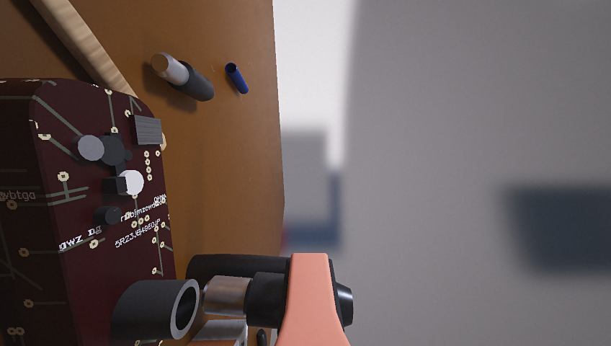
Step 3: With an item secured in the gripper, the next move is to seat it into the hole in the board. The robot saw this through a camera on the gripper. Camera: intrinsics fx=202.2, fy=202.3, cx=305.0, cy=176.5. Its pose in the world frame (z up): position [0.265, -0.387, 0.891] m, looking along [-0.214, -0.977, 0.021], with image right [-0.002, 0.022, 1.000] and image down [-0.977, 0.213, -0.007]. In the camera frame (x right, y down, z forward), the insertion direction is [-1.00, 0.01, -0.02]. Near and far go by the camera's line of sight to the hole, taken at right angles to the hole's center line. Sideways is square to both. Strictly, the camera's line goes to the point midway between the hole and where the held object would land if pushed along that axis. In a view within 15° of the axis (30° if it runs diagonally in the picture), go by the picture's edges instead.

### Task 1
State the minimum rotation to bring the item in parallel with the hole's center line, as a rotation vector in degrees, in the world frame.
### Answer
[4, 3, 0]

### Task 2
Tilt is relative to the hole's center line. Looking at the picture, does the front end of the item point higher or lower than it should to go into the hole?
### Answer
higher

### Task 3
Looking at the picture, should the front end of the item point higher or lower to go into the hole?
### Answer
lower

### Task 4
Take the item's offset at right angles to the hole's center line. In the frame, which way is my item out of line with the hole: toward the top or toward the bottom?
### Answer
top

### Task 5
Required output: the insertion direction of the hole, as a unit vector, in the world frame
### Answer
[0.00, 0.00, -1.00]

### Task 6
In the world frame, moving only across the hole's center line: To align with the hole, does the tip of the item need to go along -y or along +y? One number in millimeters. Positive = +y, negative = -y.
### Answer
+2.1

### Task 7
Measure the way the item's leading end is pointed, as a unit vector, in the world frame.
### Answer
[0.05, -0.07, -1.00]

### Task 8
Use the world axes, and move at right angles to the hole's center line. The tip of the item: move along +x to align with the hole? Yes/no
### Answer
No

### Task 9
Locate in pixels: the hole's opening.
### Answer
[186, 307]

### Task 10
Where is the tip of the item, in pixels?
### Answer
[207, 293]

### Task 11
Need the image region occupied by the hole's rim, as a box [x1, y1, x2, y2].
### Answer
[175, 286, 196, 330]

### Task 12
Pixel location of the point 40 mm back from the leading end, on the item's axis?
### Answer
[342, 305]

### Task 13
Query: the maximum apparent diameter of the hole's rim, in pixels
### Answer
45 px

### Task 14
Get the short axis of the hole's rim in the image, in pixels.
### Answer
17 px

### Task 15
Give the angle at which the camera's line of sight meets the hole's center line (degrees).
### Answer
64 degrees

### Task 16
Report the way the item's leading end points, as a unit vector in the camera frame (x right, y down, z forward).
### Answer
[-1.00, -0.06, 0.04]

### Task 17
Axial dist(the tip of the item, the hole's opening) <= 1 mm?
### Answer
No

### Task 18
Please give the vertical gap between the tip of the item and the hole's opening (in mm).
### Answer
5.3 mm

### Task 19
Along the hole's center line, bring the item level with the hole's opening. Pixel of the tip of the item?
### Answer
[189, 293]
